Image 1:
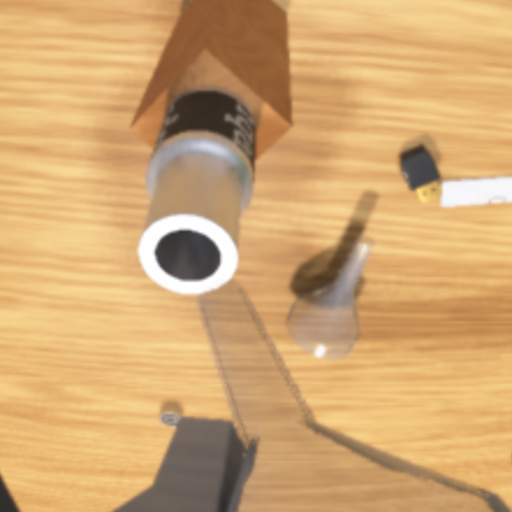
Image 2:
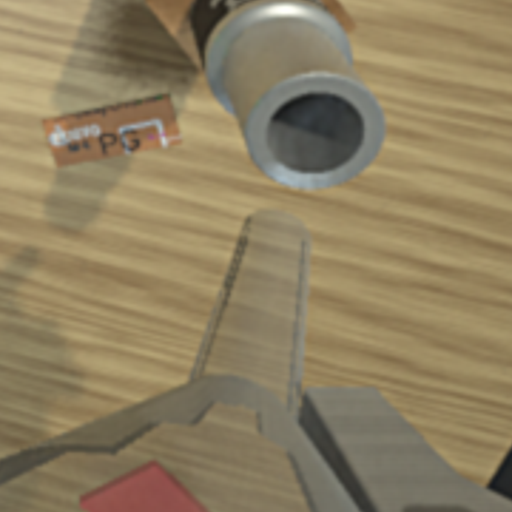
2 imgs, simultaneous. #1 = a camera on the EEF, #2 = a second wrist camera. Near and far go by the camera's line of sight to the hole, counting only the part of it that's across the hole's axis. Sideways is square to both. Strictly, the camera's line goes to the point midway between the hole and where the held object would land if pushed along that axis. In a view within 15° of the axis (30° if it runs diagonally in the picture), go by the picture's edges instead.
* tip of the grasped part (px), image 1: (221, 298)
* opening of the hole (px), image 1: (187, 256)
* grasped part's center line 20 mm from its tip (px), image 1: (252, 373)
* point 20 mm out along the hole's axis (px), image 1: (178, 320)
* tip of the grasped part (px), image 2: (276, 237)
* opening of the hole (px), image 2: (314, 133)
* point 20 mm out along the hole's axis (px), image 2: (350, 200)
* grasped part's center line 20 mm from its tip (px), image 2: (257, 326)
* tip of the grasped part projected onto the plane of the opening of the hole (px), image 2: (249, 162)
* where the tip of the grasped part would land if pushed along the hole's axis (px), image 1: (226, 230)

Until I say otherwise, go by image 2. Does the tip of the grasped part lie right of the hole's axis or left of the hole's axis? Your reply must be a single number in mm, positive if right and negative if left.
-11.6

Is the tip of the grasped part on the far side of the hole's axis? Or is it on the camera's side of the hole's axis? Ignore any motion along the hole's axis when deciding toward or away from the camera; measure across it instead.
far side

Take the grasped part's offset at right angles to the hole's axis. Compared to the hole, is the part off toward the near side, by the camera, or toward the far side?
Toward the far side, 1.1 mm.

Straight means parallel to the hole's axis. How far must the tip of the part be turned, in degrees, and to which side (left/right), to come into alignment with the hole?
16 degrees, left
